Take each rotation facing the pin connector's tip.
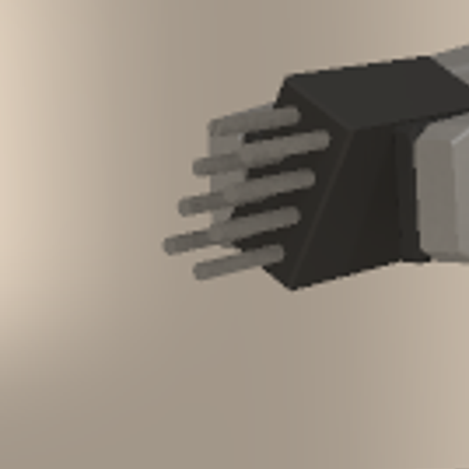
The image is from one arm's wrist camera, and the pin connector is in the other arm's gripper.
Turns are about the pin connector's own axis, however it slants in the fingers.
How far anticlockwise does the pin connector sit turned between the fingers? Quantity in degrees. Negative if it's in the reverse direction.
-31
